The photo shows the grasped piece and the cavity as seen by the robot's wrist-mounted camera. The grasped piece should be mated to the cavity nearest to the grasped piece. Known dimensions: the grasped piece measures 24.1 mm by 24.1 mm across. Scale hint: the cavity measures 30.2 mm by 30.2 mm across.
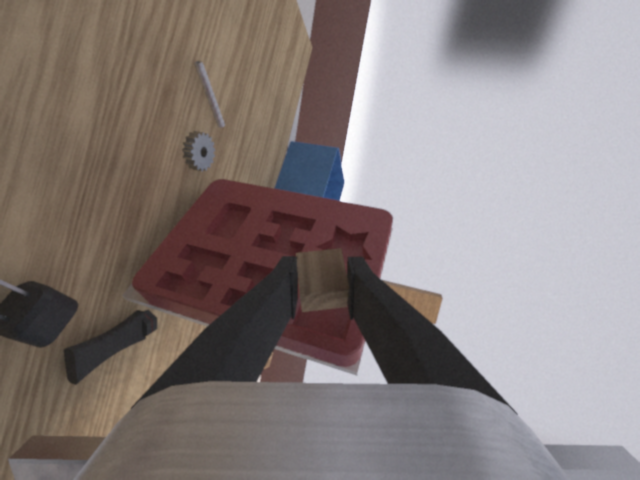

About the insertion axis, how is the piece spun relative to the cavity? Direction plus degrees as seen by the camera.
CCW 25°
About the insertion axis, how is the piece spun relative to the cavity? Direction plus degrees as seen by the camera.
CCW 25°
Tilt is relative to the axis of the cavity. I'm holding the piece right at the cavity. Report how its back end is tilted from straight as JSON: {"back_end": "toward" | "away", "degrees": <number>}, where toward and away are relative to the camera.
{"back_end": "toward", "degrees": 3}
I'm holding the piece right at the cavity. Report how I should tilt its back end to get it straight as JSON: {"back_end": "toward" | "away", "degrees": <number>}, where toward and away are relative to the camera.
{"back_end": "away", "degrees": 3}
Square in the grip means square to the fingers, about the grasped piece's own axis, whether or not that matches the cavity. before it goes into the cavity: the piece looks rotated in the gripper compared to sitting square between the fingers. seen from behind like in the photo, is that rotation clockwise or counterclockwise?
counterclockwise
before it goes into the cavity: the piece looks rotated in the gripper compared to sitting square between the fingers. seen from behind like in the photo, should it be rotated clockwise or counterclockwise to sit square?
clockwise
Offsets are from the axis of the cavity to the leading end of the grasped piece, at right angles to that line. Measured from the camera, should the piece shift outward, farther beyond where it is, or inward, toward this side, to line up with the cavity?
Inward
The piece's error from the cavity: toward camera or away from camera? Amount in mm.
Away from camera, 2.3 mm.
